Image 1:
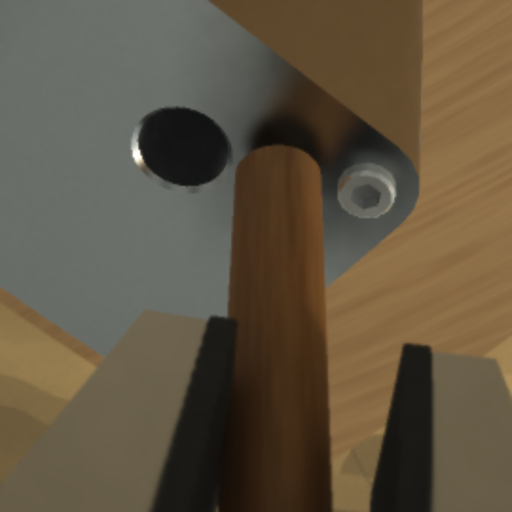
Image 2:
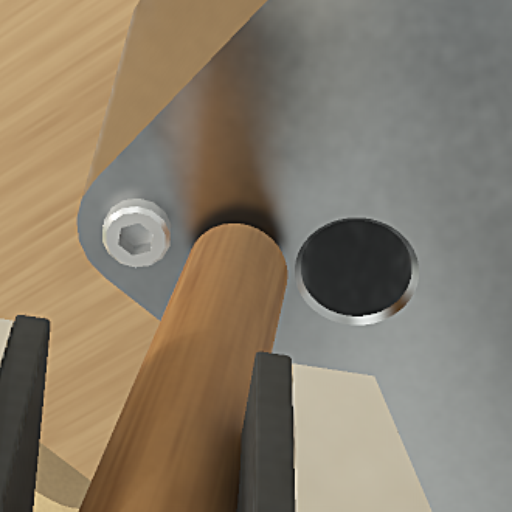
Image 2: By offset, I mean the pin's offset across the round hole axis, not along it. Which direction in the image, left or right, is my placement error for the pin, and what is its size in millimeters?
Left, 9.7 mm
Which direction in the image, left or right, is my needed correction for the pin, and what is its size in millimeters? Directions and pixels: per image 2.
Right, 9.7 mm
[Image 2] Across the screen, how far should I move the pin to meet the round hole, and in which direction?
9.7 mm to the right
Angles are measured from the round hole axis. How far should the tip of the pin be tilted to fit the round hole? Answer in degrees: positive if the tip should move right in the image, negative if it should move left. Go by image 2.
-6°
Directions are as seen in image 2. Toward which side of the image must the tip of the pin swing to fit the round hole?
Left
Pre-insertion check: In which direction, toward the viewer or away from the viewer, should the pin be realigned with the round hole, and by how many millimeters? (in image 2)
Away from the viewer, 1.8 mm
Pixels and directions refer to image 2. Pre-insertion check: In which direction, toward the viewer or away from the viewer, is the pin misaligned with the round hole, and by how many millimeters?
Toward the viewer, 1.8 mm
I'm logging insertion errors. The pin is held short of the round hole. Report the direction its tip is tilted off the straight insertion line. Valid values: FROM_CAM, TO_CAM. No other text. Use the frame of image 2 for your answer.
FROM_CAM
